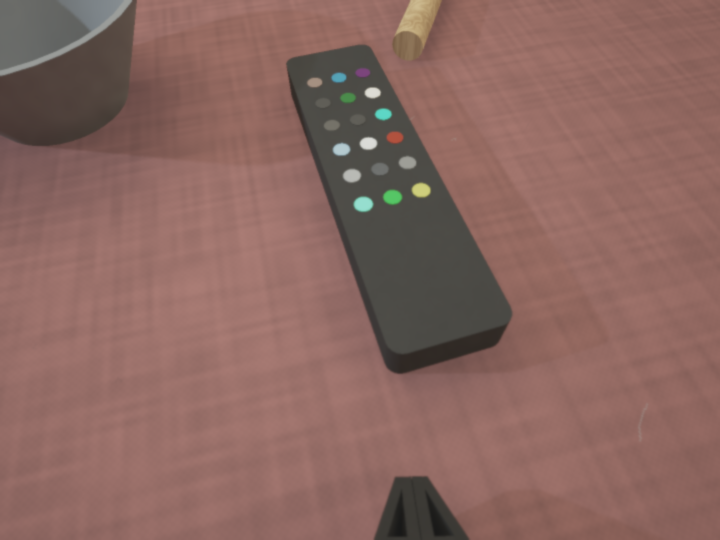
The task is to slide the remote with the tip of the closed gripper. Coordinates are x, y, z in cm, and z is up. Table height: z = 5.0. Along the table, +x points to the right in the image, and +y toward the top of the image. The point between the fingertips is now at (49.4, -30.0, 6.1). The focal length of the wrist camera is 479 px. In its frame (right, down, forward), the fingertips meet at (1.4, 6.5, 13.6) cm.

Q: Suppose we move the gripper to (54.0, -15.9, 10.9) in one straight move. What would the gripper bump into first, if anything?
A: Nothing

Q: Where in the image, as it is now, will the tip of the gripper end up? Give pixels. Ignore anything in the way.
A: (526, 48)

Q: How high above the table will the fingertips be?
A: 5.9 cm
